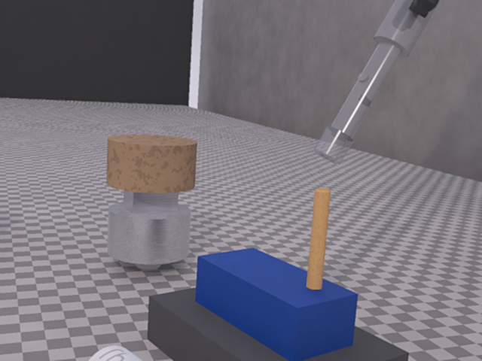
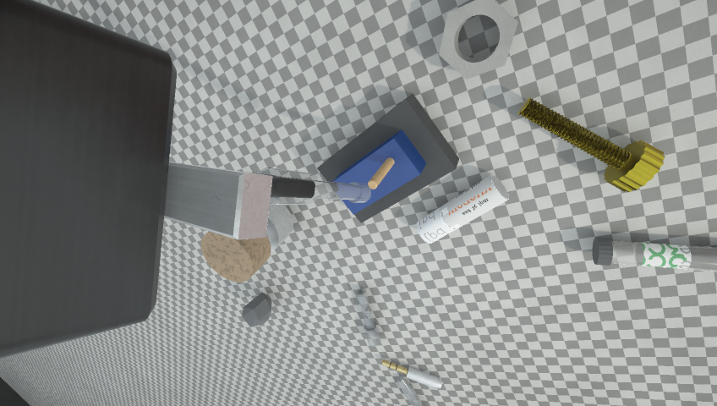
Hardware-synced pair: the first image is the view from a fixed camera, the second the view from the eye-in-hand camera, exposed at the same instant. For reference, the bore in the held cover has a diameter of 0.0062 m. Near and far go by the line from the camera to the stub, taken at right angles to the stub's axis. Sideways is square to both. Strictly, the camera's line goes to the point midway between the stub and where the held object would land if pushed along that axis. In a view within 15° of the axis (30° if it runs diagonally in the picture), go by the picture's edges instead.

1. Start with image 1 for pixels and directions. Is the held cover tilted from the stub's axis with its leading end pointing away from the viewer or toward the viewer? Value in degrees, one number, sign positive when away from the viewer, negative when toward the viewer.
-17
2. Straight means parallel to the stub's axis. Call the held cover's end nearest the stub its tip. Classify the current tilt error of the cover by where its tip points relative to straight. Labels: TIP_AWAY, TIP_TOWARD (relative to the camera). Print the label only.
TIP_TOWARD
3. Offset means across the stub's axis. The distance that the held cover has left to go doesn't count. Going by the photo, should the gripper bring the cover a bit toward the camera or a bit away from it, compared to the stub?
A bit toward the camera, 1 mm.
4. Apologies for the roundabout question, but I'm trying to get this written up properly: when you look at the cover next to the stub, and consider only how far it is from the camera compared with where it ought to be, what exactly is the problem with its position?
It's too far from the camera
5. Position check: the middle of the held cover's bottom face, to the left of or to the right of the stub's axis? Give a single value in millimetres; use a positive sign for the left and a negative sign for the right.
0
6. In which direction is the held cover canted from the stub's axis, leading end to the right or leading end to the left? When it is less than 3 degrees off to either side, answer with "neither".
left
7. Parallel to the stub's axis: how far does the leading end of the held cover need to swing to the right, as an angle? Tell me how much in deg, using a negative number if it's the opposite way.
25
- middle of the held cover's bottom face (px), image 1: (326, 157)
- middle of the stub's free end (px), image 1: (322, 189)
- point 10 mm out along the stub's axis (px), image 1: (325, 162)
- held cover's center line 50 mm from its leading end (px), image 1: (395, 39)
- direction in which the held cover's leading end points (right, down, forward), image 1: [-0.51, 0.86, -0.04]
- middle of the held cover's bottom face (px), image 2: (363, 192)
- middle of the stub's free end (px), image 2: (372, 185)
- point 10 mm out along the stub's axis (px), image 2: (366, 192)
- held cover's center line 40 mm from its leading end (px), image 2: (317, 189)
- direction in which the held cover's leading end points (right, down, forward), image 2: [0.53, 0.01, 0.85]
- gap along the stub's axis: 11 mm
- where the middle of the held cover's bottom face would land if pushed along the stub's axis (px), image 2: (369, 184)
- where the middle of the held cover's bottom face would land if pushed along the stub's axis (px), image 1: (323, 188)
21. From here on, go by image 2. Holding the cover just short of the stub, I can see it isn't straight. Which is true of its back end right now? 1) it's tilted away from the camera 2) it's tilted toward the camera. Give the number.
2
